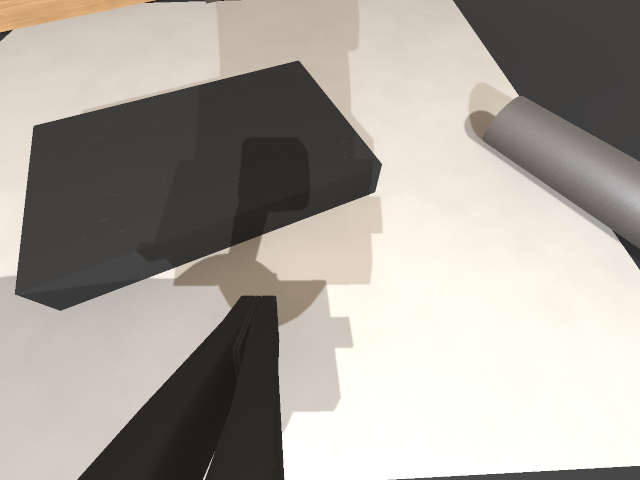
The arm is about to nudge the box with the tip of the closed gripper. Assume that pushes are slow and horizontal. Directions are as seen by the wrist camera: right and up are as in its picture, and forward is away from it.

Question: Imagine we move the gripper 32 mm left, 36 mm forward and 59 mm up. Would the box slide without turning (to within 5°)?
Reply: Yes
